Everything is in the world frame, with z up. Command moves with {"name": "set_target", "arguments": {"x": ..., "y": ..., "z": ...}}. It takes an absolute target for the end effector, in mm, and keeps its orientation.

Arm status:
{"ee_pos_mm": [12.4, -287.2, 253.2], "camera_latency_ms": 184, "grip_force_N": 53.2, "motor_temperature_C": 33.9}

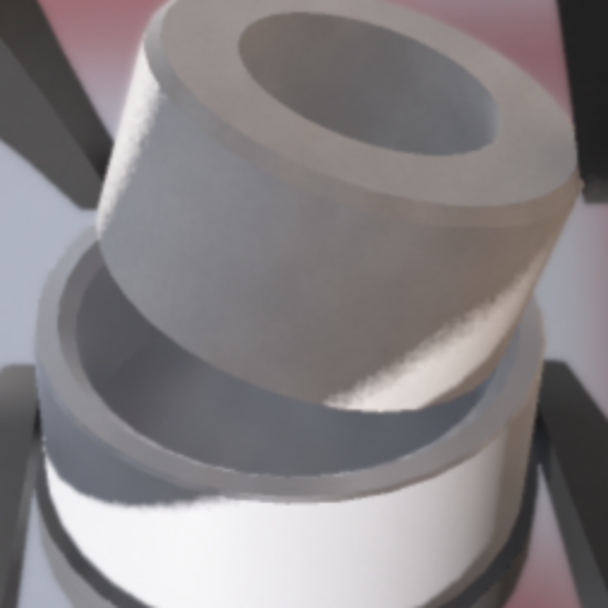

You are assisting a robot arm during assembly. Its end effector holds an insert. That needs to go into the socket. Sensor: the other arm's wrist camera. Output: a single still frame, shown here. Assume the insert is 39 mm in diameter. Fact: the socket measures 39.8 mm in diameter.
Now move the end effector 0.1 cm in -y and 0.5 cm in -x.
{"name": "set_target", "arguments": {"x": 7.4, "y": -288.2, "z": 253.2}}
